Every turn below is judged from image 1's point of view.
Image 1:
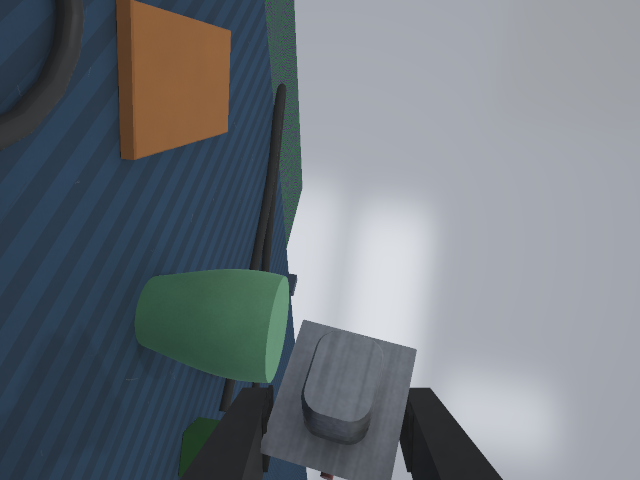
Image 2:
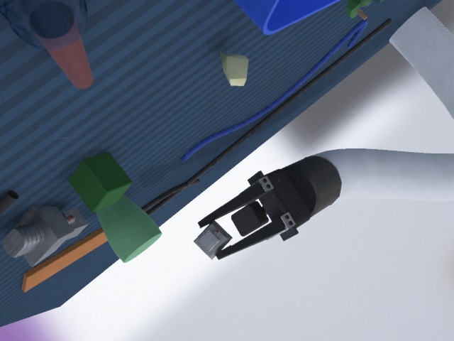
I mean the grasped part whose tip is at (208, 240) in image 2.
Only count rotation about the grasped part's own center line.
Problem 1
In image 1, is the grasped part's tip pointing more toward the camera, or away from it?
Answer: Away
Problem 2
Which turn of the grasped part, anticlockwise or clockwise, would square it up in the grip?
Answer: Anticlockwise
